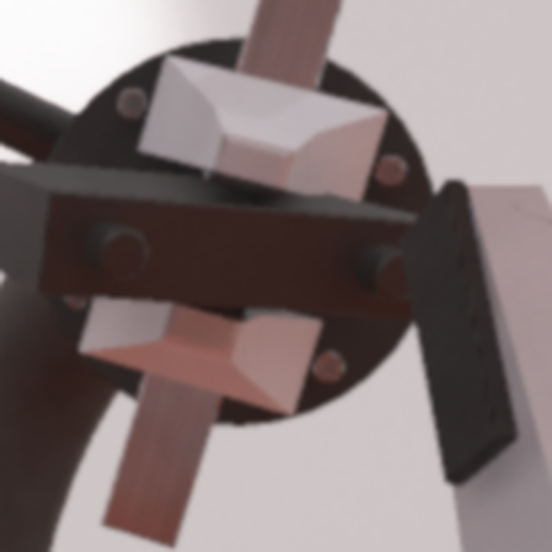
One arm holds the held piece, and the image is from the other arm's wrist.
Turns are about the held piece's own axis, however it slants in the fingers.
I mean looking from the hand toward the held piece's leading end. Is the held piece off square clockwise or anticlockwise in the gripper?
Clockwise
